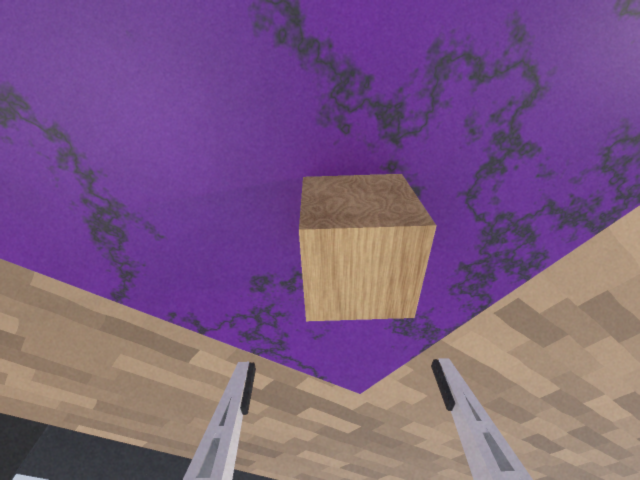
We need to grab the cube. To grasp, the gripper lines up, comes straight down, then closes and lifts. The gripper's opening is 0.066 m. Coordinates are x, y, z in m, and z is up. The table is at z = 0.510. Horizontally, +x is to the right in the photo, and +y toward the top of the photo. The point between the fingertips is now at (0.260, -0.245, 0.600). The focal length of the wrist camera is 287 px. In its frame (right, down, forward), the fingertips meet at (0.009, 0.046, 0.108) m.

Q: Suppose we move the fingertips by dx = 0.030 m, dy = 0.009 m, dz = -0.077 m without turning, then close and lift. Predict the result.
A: A finger hits the cube on the way in.

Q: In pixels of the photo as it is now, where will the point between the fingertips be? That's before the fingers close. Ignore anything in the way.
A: (385, 230)

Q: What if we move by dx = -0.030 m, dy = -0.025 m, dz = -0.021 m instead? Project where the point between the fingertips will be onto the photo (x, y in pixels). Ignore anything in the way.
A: (276, 355)

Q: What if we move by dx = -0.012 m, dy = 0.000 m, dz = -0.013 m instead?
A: (312, 334)

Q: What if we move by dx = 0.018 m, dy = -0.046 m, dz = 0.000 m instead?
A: (377, 420)

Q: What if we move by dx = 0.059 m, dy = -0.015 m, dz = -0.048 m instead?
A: (442, 296)
